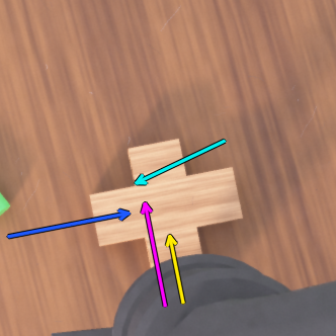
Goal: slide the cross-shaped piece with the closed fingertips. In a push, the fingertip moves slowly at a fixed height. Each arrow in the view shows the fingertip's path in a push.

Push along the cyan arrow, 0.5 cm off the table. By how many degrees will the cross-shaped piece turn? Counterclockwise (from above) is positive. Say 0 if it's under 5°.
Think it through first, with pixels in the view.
The push goes from [224, 141] to [136, 182].
In the view, it goes mostly left.
The center of mass is at [165, 207].
The push's line passes above the center of mass.
Pushing left, above the center of mass, turns it counterclockwise.
Answer: 38
